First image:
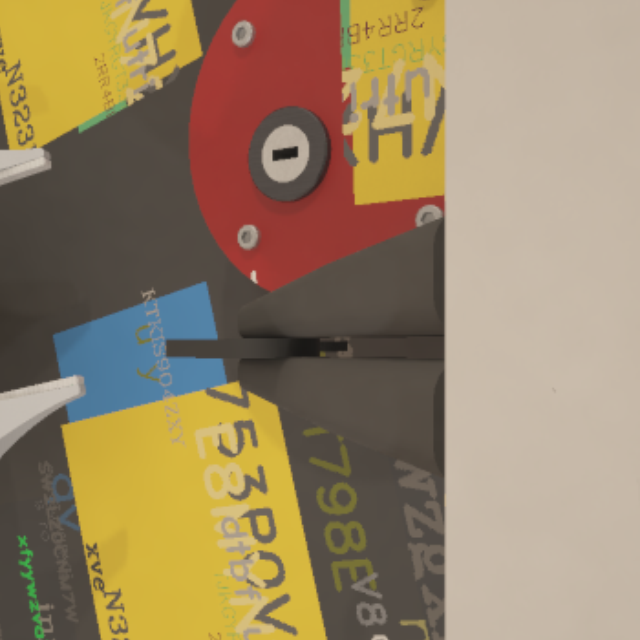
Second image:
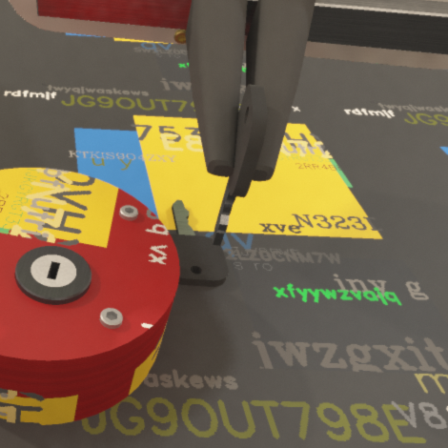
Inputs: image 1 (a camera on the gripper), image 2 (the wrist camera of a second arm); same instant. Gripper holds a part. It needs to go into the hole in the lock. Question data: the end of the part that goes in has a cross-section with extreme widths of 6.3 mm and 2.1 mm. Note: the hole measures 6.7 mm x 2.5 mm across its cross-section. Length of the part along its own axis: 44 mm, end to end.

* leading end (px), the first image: [341, 345]
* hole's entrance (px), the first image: [285, 153]
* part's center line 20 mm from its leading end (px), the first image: [285, 346]
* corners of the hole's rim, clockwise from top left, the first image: [272, 150], [298, 145], [298, 157], [272, 161]
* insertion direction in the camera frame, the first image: [0.61, -0.05, 0.79]
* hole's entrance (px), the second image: [53, 270]
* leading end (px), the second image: [216, 242]
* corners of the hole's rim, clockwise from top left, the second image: [51, 261], [60, 263], [55, 280], [46, 278]
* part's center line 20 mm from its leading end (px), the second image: [233, 184]
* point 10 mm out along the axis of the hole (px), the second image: [56, 242]
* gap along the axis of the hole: 6.4 mm
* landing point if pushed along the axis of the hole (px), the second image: [210, 259]
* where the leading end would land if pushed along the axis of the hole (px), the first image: [356, 344]
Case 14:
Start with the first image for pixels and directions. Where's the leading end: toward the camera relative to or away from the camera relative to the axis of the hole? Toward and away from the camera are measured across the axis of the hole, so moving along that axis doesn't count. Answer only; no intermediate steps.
toward
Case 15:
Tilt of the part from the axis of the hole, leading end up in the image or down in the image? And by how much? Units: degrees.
2 degrees down
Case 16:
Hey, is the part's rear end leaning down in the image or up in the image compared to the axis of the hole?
up
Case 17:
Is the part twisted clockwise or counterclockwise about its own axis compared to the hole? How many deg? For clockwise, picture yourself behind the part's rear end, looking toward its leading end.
0 degrees
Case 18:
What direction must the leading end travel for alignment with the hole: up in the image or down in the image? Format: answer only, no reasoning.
up
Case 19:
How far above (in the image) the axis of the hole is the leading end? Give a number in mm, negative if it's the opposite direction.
-38.9
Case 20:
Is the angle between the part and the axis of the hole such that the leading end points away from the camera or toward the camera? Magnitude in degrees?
2 degrees toward
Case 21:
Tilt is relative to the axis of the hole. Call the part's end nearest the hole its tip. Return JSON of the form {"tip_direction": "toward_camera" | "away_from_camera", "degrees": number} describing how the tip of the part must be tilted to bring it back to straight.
{"tip_direction": "away_from_camera", "degrees": 2}
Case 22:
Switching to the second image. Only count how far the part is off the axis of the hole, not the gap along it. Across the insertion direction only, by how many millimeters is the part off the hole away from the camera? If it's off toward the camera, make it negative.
+18.6 mm
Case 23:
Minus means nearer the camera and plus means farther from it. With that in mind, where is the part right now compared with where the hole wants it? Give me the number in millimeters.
+18.6 mm
